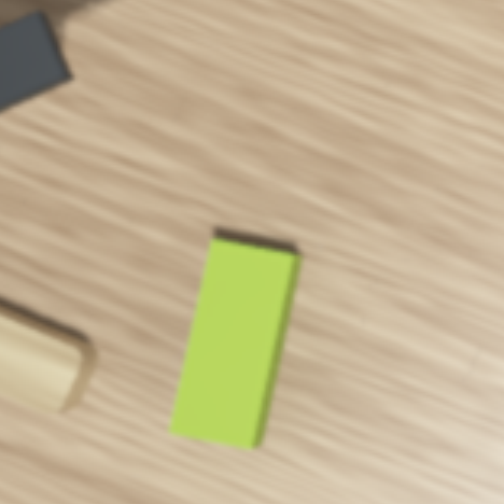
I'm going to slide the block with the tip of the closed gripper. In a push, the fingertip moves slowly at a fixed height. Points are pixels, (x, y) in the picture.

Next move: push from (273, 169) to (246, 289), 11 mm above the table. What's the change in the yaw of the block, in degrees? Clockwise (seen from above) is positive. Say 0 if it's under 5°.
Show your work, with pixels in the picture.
In the picture, it goes mostly down.
The center of mass is at (237, 342).
The push's line passes through the center of mass.
Pushing down, through the center of mass, slides it with almost no turn.
Answer: 0
